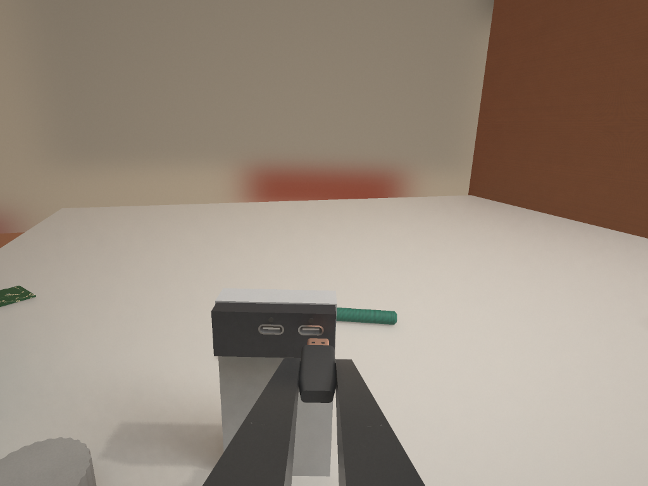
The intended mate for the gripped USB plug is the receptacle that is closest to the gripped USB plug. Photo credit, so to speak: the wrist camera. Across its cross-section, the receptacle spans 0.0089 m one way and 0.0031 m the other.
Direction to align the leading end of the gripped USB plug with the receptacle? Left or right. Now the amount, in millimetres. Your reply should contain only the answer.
Left, 3 mm
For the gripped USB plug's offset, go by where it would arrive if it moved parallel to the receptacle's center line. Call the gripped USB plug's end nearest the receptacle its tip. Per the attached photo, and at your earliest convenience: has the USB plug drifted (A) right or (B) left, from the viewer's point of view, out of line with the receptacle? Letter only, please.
A
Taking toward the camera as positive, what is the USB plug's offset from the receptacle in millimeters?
-2 mm
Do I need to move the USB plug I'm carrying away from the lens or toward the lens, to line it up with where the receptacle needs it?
I need to move it toward the lens.
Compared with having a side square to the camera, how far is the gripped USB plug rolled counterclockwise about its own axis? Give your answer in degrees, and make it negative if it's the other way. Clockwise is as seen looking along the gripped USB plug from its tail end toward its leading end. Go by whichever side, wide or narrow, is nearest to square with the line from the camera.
0
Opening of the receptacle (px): (310, 330)
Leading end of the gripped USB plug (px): (318, 340)
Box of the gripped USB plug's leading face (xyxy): [307, 337, 328, 343]
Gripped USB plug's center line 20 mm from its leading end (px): (317, 372)
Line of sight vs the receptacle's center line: 29 deg
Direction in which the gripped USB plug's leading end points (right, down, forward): [0.00, -0.28, 0.96]
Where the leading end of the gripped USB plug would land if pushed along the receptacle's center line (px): (318, 336)
